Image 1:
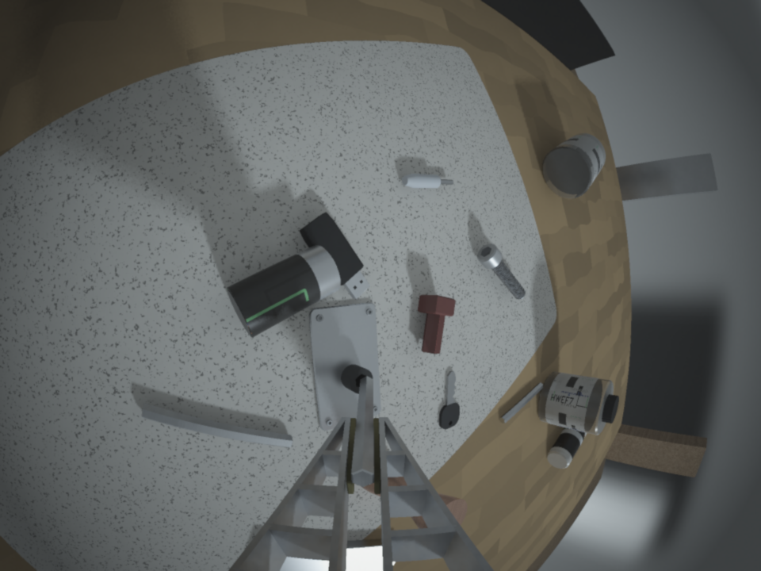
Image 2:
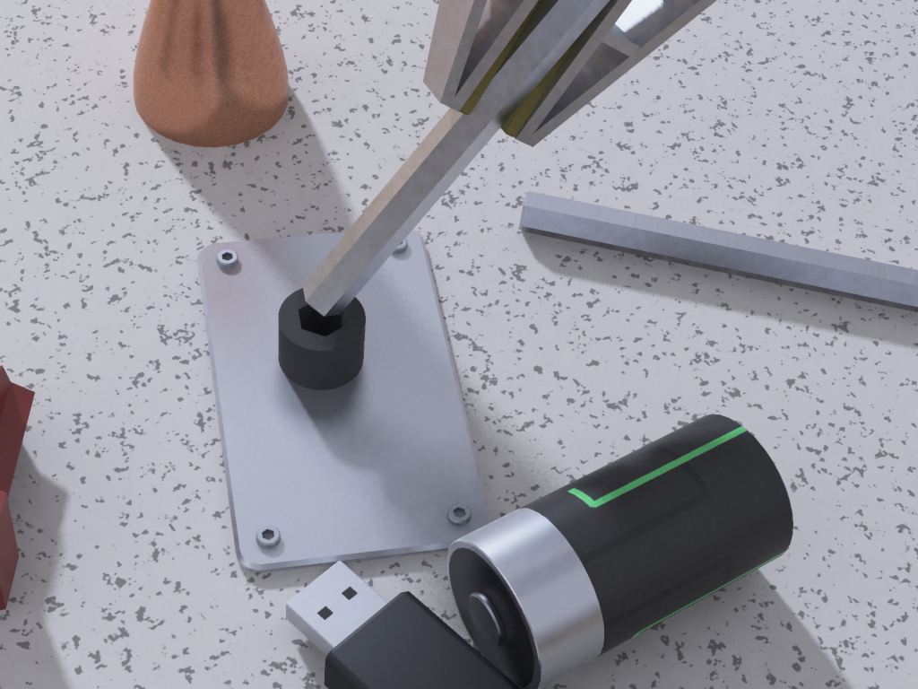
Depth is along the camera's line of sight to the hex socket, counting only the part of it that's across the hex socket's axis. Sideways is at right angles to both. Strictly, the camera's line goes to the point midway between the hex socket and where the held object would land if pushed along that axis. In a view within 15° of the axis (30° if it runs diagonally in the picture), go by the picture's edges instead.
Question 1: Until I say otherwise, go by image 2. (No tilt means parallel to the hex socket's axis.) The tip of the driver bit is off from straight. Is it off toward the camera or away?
toward
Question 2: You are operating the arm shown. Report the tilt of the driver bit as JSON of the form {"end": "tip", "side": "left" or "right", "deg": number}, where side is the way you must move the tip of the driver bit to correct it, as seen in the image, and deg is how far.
{"end": "tip", "side": "right", "deg": 32}
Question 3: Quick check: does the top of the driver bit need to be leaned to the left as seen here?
Yes.
